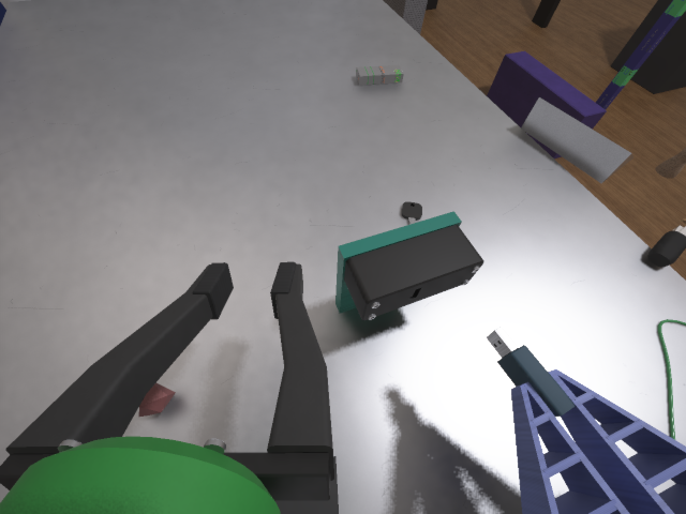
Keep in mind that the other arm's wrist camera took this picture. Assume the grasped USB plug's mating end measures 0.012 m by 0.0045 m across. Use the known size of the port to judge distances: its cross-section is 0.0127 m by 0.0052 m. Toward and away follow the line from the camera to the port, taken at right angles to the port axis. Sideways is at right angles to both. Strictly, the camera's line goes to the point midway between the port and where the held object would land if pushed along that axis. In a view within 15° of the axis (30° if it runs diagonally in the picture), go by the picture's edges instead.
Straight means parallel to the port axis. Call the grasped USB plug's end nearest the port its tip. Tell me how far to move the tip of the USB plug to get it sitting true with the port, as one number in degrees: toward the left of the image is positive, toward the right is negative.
-6°

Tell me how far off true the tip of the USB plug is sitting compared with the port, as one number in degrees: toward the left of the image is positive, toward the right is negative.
6°
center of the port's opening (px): (415, 293)
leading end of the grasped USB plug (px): (493, 332)
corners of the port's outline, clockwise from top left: (413, 290), (421, 287), (416, 297), (408, 300)
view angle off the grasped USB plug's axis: 86°
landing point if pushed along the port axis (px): (454, 273)
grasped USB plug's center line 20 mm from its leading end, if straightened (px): (518, 370)
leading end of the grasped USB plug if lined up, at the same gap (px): (448, 353)
